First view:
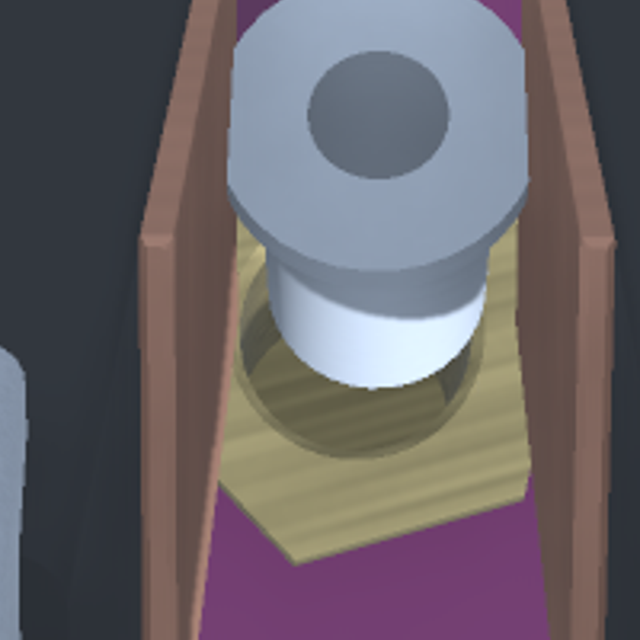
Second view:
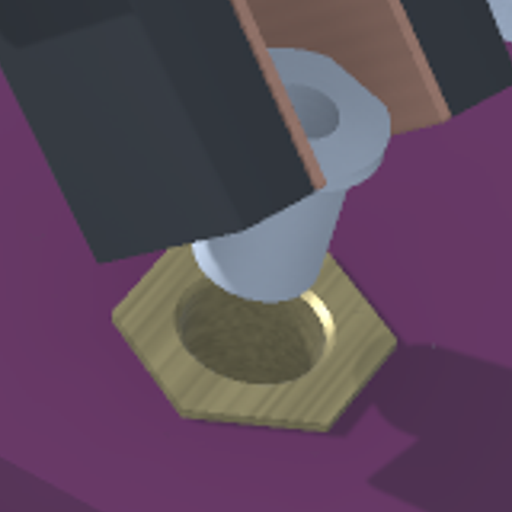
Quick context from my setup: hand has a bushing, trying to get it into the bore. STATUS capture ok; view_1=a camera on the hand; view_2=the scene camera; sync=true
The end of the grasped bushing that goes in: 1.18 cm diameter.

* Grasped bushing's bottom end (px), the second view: (256, 253)
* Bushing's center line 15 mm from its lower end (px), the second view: (292, 140)
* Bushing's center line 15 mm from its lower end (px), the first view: (378, 150)
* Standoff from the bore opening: 9 mm
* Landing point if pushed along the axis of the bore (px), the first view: (368, 339)
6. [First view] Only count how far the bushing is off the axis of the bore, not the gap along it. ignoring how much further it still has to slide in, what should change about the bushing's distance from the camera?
make it farther
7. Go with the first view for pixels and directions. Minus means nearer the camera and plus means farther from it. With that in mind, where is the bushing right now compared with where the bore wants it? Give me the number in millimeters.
-1 mm
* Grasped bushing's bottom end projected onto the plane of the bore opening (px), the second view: (243, 324)
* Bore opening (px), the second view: (254, 325)
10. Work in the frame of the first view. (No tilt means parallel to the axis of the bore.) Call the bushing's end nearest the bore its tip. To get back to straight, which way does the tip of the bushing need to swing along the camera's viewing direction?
Away from the camera
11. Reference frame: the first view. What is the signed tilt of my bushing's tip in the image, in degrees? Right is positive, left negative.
3°
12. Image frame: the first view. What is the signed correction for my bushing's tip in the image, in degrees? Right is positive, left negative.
-3°
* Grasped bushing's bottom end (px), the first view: (377, 280)
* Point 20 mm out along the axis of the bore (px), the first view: (374, 192)
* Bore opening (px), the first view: (356, 326)
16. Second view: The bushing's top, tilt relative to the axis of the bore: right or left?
Right
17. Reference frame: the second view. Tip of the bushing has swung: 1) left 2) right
1
